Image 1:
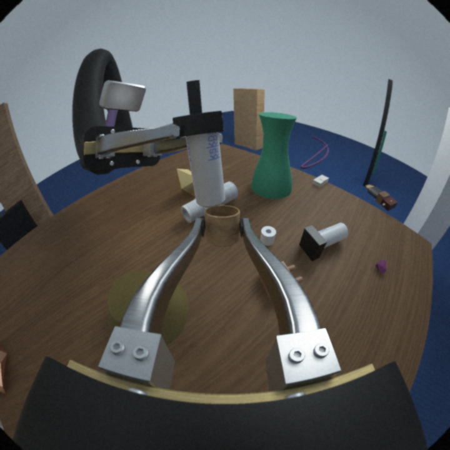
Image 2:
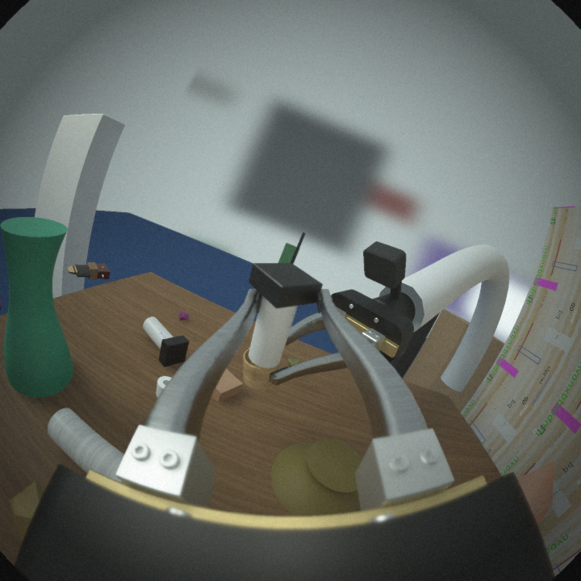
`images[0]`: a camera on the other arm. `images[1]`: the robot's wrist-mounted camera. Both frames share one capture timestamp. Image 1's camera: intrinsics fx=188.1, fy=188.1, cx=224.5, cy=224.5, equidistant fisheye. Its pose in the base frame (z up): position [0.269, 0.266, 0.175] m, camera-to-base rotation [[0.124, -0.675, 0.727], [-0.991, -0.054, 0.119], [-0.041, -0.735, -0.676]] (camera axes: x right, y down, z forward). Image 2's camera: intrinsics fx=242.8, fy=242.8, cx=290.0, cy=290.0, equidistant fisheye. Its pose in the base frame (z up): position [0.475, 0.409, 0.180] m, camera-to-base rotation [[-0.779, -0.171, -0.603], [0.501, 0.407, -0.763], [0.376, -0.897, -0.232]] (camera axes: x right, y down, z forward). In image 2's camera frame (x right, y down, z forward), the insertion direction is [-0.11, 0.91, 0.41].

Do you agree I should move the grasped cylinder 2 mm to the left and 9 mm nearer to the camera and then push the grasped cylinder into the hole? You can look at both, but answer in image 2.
Not yet. That move goes the wrong way. Tilt the grasped cylinder's rear end 8.9° to the left, pivoting on its tip. Move the grasped cylinder 2 mm to the left and 9 mm further from the camera. Then slide it straight in.
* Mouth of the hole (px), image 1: (222, 210)
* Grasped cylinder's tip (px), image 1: (211, 202)
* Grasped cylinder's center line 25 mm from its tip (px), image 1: (206, 170)
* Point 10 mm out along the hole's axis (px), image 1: (222, 197)
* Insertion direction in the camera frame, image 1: [0.00, 0.91, 0.41]
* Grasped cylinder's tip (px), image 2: (263, 358)
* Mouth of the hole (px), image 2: (261, 356)
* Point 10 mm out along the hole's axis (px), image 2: (261, 345)
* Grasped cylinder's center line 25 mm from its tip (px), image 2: (271, 330)
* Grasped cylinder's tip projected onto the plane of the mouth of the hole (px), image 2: (263, 364)
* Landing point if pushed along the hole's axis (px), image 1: (211, 209)
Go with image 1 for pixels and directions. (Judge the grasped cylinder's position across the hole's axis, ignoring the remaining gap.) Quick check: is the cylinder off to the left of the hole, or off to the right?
It's off to the left.
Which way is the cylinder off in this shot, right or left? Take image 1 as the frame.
It's off to the left.
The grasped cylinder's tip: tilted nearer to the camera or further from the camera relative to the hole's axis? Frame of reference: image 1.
Further
